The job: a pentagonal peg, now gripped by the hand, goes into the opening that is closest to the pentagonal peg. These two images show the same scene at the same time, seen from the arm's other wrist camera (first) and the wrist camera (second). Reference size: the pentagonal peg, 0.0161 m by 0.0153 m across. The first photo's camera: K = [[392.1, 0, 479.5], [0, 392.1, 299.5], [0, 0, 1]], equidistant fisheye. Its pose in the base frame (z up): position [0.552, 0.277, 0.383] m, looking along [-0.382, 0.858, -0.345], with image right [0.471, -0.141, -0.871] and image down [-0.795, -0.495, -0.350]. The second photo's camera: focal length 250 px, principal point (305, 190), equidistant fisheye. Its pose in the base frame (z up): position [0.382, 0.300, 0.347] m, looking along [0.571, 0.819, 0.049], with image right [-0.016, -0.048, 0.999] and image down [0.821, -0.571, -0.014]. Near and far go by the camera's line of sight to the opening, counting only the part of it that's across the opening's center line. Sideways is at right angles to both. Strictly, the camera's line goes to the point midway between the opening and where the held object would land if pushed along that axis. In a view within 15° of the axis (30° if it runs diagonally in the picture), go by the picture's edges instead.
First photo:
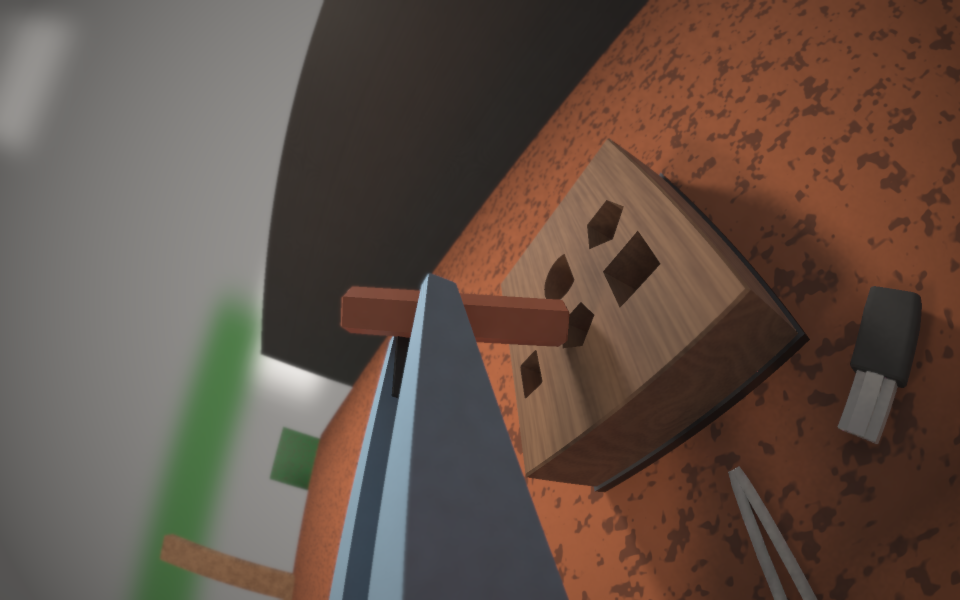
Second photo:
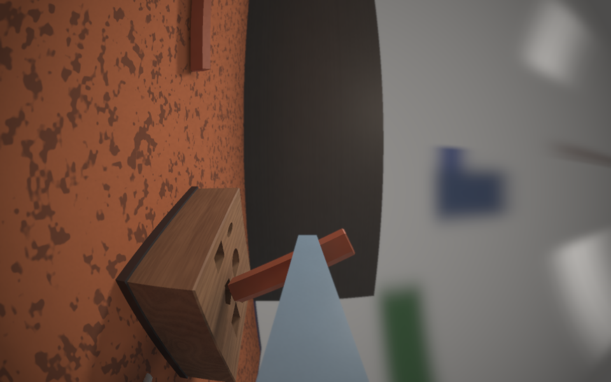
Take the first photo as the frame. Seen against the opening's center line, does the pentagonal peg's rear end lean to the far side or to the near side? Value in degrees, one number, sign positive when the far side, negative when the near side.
19
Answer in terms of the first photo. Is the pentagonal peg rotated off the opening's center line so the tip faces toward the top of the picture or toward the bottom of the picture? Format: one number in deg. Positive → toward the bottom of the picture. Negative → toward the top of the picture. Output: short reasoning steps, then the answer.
Tip at (564, 324)
50 mm back along its center line: (414, 314)
If it were straight, that would be at (426, 267)
The difference has a component of 52.0 px toward the bottom of the picture
At about 3.24 px/mm, that's 52.0 / 3.24 = 16.0 mm
Its rear end leans asin(16.0 / 50) = 19° that way, so its tip points toward the top of the picture
Final answer: -19
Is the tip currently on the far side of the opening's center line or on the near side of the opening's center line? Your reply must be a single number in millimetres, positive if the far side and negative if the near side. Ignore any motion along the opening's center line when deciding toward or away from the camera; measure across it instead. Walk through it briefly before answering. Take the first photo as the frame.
The first photo: tip at (564, 324), opening at (576, 326)
The second photo: tip at (235, 291), opening at (228, 292)
Let g be the gap along the axis, d the offset away from the first photo's camera, and s the offset downward in the first photo
s ≈ 1.0 mm
In the first photo it looks 4.0 mm out along the axis: 0.82 g + 0.57 d = 4.0
In the second photo it looks -0.9 mm across the axis (down is positive): -0.99 d - 0.16 s = -0.9
Solving: g = 4.4 mm, d = 0.7 mm
Final answer: 0.7
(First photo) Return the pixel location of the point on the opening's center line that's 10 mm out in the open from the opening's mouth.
(553, 316)
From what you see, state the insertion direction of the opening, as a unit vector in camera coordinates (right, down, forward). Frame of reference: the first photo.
[0.87, 0.35, 0.34]
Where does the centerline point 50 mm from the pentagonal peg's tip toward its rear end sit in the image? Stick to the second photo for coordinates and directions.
(310, 259)
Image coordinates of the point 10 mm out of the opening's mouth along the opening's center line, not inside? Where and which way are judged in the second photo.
(244, 292)
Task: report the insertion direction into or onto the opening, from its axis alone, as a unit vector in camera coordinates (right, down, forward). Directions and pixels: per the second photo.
[-1.00, 0.01, -0.05]
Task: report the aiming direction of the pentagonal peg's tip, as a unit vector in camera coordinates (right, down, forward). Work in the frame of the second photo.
[-0.89, 0.44, 0.06]
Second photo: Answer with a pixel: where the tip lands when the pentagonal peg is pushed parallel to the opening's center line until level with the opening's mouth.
(228, 290)
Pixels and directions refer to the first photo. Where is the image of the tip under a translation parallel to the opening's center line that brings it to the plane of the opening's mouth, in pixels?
(574, 328)
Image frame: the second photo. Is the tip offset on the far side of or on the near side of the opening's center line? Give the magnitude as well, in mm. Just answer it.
Near side, 0.9 mm
